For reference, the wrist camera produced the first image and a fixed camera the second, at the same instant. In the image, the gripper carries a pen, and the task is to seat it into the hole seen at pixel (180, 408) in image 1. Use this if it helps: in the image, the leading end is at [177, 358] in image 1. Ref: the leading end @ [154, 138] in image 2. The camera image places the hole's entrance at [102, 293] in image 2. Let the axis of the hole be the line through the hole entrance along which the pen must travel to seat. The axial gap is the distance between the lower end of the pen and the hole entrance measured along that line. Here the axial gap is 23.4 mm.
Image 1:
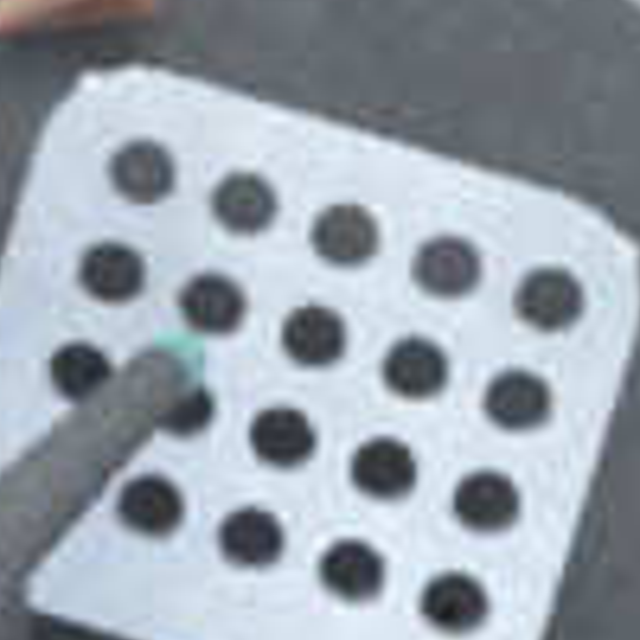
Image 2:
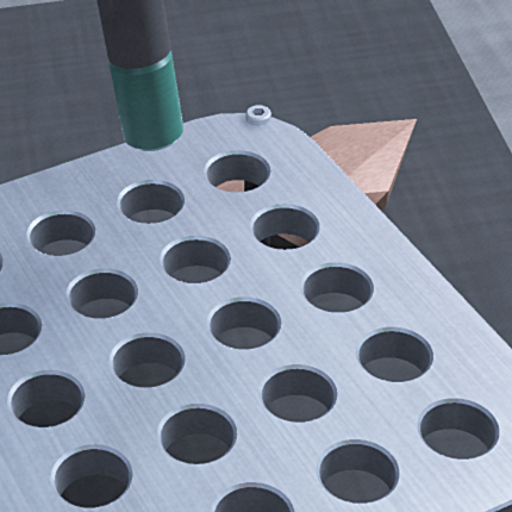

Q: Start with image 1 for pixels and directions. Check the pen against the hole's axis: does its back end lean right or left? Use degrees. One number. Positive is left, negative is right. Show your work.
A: Leading end at [177, 358]
50 mm back along its center line: [91, 445]
If it were straight, that would be at [155, 444]
The difference has a component of 64.9 px left
At about 8.96 px/mm, that's 64.9 / 8.96 = 7.2 mm
Its back end leans asin(7.2 / 50) = 8° that way, so its leading end points right
Answer: 8

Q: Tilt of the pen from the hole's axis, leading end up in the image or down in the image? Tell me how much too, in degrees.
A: 0°

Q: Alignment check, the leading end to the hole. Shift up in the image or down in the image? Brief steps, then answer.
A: Leading end at [177, 358], hole at [180, 408]
Gap along the axis ≈ 23.4 mm
Pushed straight in, it lands at [185, 329]
Its miss has a component of 78.7 px up in the image
Scale that way ≈ 6.56 px/mm
Offset = 78.7 / 6.56 = 12.0 mm
Answer: Down

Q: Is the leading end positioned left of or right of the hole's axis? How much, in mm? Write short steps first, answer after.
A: Leading end at [177, 358], hole at [180, 408]
Gap along the axis ≈ 23.4 mm
Pushed straight in, it lands at [185, 329]
Its miss has a component of 4.3 px right
Scale that way ≈ 6.55 px/mm
Offset = 4.3 / 6.55 = 0.7 mm
Answer: 0.7 mm right
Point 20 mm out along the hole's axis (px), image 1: [174, 438]
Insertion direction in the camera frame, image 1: [0.03, 0.00, 1.00]
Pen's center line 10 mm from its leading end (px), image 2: [143, 78]
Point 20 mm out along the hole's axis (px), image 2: [91, 192]
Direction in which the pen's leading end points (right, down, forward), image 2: [0.16, 0.75, 0.64]
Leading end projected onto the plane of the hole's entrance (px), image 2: [161, 257]

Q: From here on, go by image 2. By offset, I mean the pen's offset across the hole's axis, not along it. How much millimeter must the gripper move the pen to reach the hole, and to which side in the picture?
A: 9.7 mm to the left
